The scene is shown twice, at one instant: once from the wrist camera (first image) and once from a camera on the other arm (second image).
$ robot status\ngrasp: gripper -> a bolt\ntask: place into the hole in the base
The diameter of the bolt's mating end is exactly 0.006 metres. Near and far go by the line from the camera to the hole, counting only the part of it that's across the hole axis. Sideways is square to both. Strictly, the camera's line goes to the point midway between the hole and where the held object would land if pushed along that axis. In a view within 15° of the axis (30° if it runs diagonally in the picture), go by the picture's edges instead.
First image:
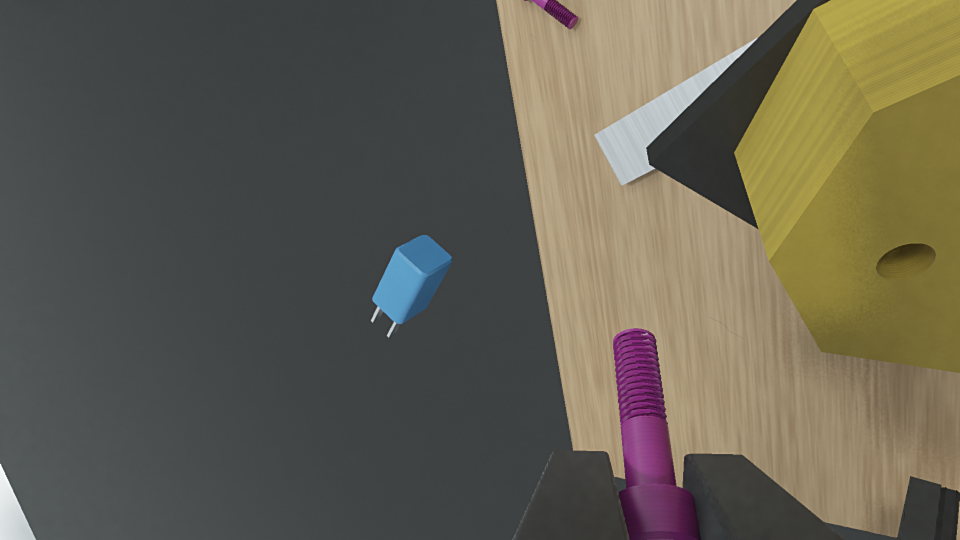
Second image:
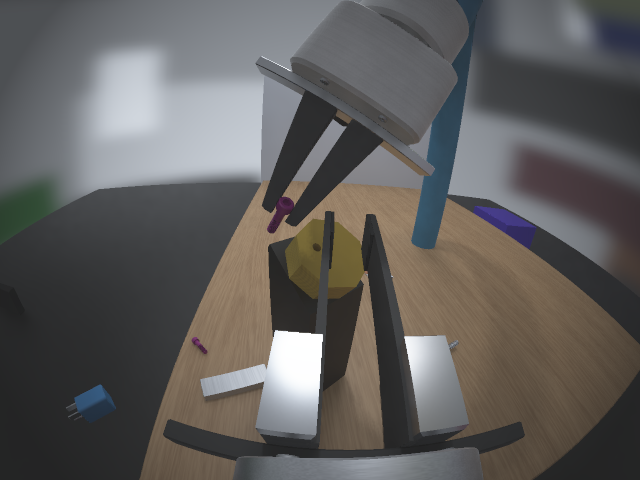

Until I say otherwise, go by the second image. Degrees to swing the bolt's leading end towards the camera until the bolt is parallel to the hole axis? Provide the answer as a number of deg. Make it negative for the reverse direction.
+1
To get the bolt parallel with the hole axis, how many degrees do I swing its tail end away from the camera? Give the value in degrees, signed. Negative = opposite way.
+1
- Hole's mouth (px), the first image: x=905, y=262
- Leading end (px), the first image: x=633, y=339
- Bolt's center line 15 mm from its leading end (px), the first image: x=645, y=438
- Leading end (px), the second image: x=271, y=229
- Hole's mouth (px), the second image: x=316, y=247
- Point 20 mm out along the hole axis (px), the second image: x=330, y=231
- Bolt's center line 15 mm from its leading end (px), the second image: x=278, y=216
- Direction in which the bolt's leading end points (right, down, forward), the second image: [-0.45, 0.50, 0.74]
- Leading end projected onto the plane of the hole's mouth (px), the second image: x=269, y=233
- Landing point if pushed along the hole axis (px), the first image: x=631, y=317
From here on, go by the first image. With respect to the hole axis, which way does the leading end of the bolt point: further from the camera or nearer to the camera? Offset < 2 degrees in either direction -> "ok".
ok
